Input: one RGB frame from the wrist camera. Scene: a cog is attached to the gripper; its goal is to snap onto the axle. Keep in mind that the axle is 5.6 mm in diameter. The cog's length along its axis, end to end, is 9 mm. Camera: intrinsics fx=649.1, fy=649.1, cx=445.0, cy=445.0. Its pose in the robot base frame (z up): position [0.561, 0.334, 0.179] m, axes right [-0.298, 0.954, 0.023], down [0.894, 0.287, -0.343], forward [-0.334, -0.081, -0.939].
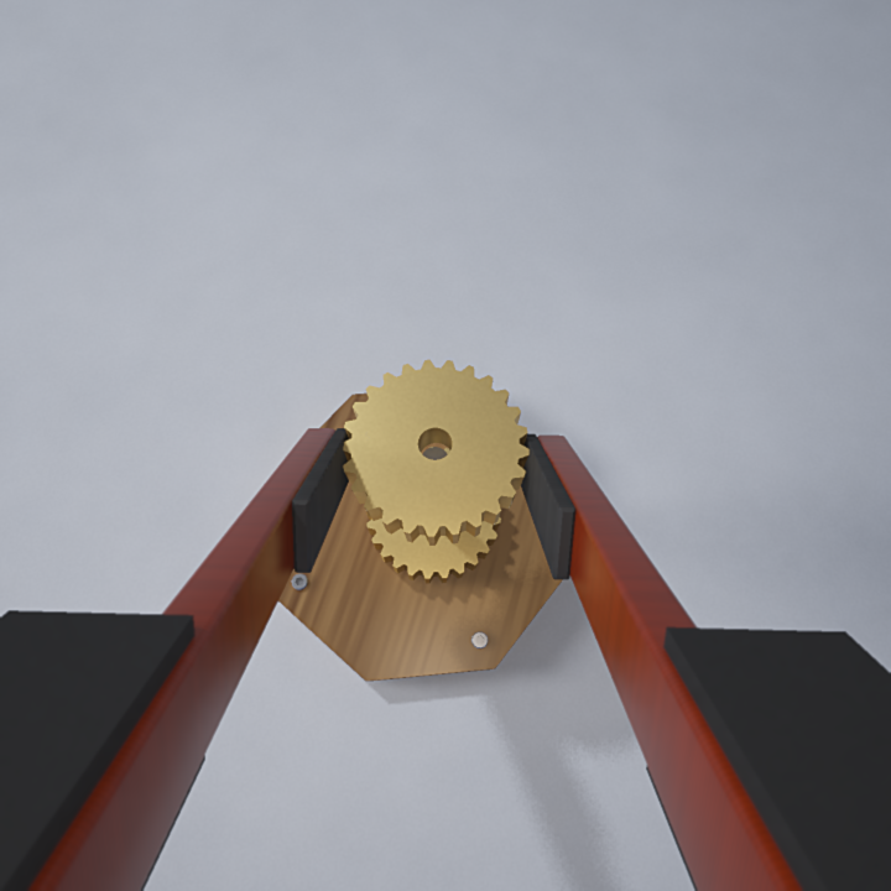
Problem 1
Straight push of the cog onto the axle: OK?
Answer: Yes. It's lined up and straight, so slide it straight on.
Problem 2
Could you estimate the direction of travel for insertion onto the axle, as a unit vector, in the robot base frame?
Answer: [0.00, 0.00, -1.00]
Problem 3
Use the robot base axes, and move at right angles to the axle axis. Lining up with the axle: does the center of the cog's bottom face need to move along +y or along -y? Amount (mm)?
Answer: 0 mm
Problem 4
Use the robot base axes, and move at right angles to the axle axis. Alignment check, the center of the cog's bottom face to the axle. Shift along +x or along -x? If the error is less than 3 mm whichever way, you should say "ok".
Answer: ok
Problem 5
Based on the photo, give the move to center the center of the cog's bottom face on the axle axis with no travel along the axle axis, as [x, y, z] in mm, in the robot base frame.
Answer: [0.2, -0.2, 0.0]
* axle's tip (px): (434, 460)
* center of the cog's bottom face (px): (436, 458)
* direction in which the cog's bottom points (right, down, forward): [0.01, 0.33, 0.94]
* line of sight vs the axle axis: 19 degrees
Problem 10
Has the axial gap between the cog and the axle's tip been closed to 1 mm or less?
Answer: yes
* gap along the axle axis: 1 mm
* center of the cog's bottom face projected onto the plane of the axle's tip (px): (436, 459)
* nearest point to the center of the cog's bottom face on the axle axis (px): (435, 458)
